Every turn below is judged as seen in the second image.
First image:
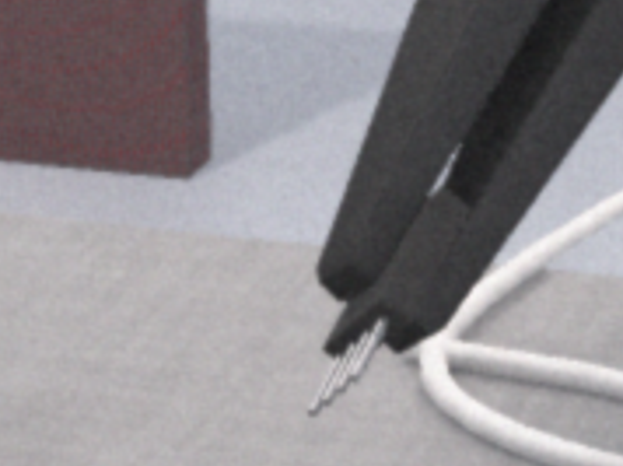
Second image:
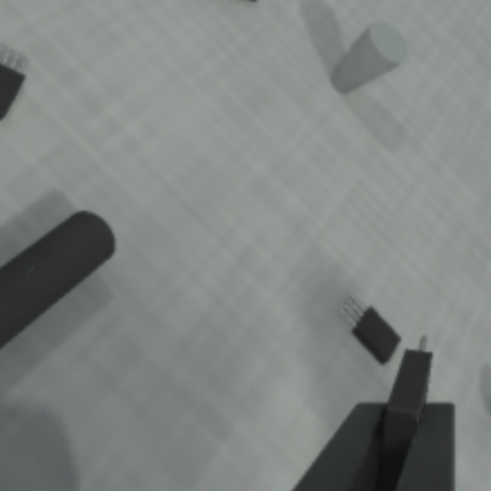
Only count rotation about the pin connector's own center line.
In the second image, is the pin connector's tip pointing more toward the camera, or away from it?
away
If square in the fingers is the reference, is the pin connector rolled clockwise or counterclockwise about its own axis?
clockwise
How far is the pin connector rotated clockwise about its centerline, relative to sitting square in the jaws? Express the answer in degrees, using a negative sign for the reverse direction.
8
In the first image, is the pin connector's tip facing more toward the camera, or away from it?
toward
